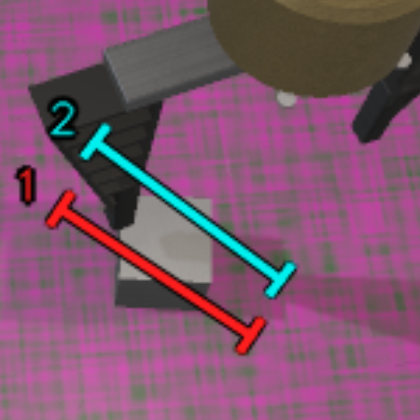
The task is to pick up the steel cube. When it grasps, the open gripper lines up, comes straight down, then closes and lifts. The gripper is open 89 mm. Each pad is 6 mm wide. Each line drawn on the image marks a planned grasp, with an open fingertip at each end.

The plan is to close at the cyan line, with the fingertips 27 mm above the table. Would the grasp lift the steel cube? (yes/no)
no
